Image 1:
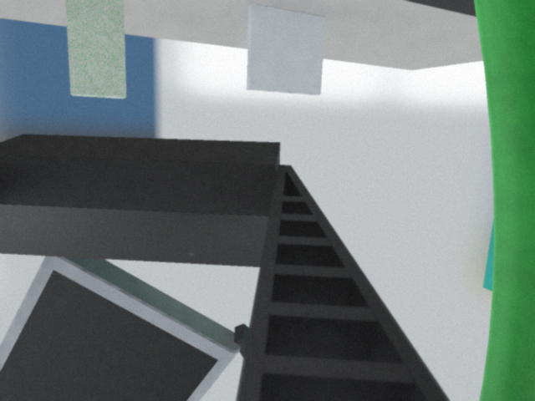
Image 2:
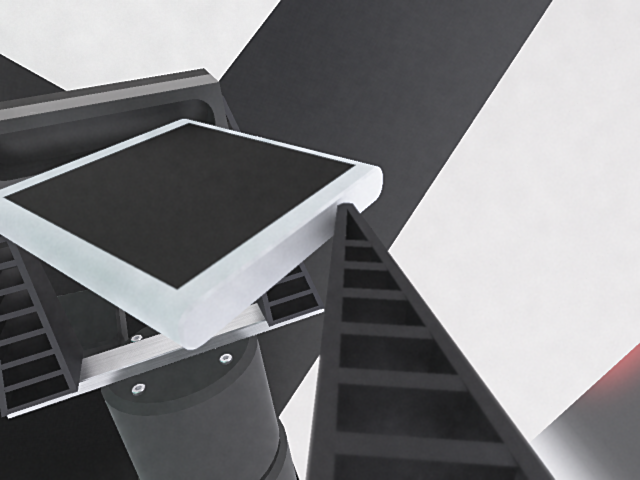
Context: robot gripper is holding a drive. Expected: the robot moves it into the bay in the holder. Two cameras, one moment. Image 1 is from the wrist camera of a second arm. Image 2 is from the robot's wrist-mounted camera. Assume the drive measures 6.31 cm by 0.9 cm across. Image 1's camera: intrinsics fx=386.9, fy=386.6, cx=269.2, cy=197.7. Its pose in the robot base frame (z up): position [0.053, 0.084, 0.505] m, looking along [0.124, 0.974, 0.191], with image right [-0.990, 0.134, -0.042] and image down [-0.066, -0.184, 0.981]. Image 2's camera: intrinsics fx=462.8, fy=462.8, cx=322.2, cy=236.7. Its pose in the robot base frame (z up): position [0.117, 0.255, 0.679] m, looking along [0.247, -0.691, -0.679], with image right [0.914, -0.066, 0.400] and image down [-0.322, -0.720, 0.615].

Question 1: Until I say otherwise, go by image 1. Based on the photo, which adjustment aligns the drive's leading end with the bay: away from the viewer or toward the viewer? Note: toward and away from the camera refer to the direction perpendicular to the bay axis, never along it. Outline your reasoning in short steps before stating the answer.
Image 1: leading end at (151, 295), bay at (146, 241)
Image 2: leading end at (103, 165), bay at (103, 138)
Let g be the gap along the axis, d the offset away from image 1's camera, and s the offset to the right in image 1
s ≈ -0.5 mm
In image 1 it looks 16.1 mm out along the axis: 0.88 g - 0.47 d = 16.1
In image 2 it looks 7.4 mm out along the axis: 0.27 g - 0.96 d - 0.09 s = 7.4
Solving: g = 16.7 mm, d = -3.0 mm
Answer: away
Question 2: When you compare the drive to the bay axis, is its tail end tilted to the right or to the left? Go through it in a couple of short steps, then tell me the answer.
Leading end at (151, 295)
30 mm back along its center line: (109, 361)
If it were straight, that would be at (161, 370)
The difference has a component of 51.4 px to the left
At about 3.33 px/mm, that's 51.4 / 3.33 = 15.4 mm
Its tail end leans asin(15.4 / 30) = 31° that way, so its leading end points to the right
Answer: left
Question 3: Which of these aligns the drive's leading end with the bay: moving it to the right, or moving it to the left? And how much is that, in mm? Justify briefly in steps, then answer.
Leading end at (151, 295), bay at (146, 241)
Gap along the axis ≈ 16.8 mm
Pushed straight in, it lands at (145, 246)
Its miss has a component of 1.7 px to the left
Scale that way ≈ 3.71 px/mm
Offset = 1.7 / 3.71 = 0.5 mm
Answer: 0.5 mm right
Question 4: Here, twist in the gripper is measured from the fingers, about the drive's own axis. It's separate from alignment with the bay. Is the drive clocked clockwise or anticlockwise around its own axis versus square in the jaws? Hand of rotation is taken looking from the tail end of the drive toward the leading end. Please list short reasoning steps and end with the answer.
Across its leading end, its midline runs from (56, 242) to (239, 344)
Square in the fingers, that would run from (51, 247) to (240, 337)
So it's rolled about 6° anticlockwise
Answer: anticlockwise
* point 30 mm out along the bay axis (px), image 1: (157, 324)
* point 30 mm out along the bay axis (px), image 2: (102, 172)
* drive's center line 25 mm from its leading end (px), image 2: (162, 187)
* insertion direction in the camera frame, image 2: [-0.38, -0.45, 0.81]
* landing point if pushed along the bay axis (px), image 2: (104, 147)
